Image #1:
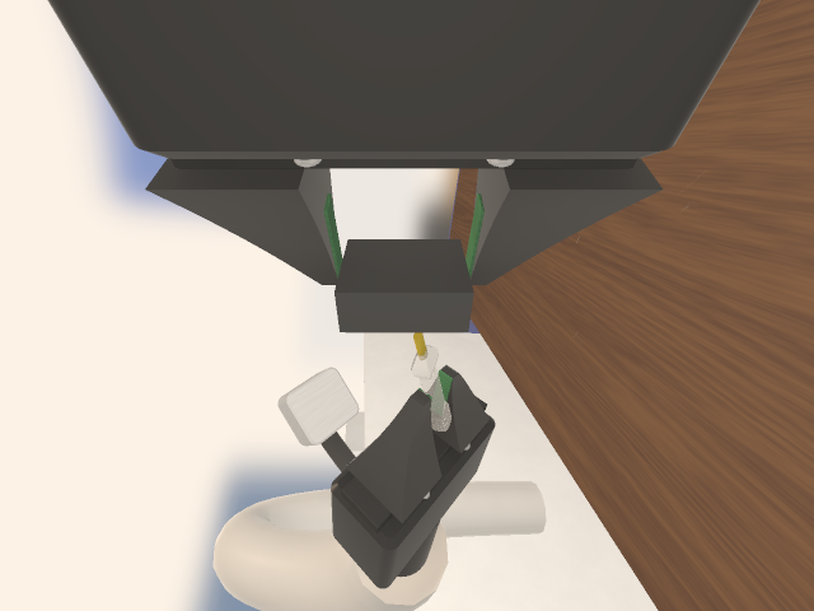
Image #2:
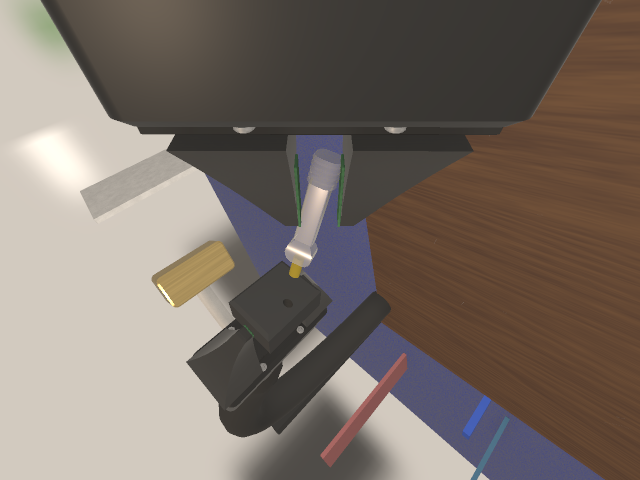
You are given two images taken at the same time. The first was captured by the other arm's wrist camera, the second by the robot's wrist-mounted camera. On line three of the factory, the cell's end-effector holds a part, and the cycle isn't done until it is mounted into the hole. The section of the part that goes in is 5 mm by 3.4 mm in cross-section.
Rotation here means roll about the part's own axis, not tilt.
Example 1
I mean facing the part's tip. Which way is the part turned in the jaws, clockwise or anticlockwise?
anticlockwise

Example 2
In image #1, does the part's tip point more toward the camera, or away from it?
toward
